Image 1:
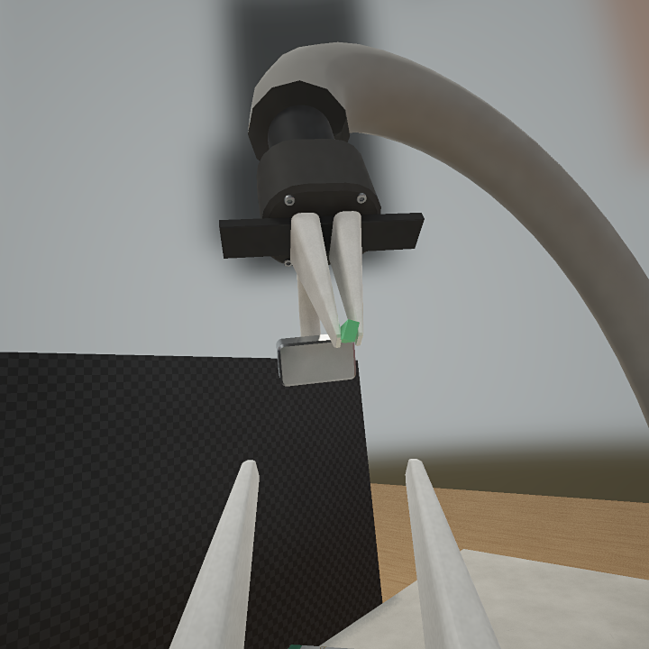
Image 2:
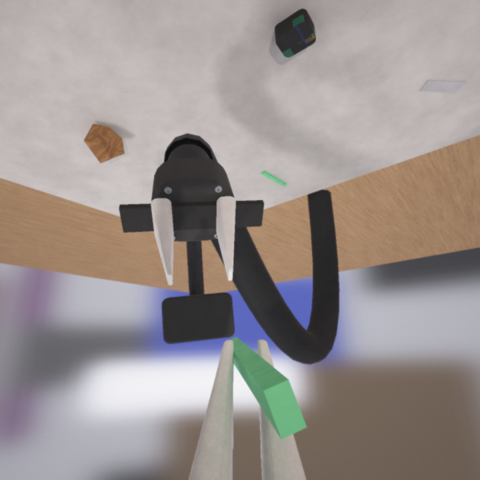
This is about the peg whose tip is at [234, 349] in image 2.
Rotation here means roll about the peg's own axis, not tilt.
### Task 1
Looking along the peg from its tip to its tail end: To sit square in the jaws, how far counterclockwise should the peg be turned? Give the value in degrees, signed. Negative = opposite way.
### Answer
20
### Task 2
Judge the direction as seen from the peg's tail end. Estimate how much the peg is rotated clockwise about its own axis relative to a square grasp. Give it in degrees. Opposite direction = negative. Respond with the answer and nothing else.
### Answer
-20
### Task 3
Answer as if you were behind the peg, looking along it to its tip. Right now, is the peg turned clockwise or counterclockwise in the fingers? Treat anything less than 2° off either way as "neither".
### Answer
Counterclockwise
